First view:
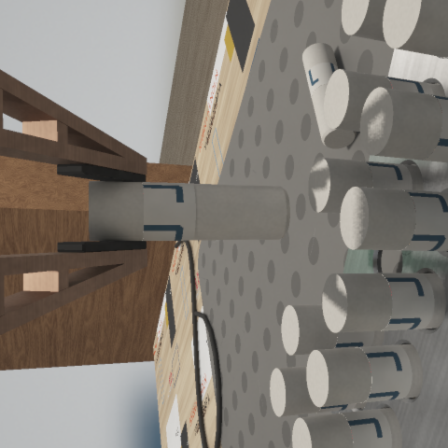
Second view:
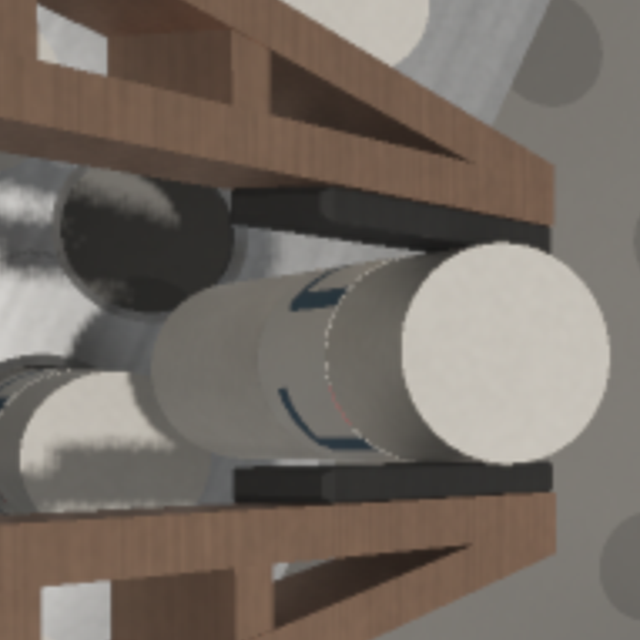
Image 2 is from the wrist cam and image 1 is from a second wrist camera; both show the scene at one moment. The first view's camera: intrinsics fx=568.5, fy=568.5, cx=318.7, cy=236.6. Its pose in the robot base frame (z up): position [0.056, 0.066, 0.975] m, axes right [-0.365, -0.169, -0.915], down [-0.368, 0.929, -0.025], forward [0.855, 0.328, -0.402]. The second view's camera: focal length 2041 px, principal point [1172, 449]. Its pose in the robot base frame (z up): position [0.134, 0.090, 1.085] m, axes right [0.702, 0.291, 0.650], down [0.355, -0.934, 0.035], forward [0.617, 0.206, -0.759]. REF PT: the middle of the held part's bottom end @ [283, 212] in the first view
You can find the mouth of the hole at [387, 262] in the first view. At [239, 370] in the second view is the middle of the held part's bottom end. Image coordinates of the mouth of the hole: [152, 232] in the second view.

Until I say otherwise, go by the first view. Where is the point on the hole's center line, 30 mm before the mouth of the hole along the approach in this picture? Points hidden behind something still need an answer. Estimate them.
[277, 261]
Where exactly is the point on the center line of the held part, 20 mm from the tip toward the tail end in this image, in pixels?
[197, 212]
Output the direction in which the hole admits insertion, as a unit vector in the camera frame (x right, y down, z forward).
[0.92, 0.02, 0.40]
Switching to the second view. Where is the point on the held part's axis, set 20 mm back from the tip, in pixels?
[351, 363]
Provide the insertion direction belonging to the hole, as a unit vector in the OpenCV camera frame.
[-0.65, -0.03, 0.76]
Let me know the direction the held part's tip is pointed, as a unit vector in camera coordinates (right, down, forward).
[-0.69, 0.00, 0.72]
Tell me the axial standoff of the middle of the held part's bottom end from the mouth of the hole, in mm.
29.5
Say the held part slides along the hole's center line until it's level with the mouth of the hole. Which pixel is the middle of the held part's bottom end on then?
[132, 368]
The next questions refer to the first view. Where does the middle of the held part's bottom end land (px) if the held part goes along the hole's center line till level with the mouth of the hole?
[391, 217]
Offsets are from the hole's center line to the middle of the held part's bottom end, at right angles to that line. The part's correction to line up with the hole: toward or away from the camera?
Away
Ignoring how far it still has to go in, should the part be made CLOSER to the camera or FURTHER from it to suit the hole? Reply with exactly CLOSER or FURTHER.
FURTHER
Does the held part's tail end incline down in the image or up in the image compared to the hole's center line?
Down
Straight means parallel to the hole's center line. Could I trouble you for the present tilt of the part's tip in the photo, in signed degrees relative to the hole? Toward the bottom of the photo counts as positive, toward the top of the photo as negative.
-2°
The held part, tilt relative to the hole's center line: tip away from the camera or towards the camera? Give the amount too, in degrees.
3 deg towards
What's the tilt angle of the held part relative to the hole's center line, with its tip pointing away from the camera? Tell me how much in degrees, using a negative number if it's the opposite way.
-3
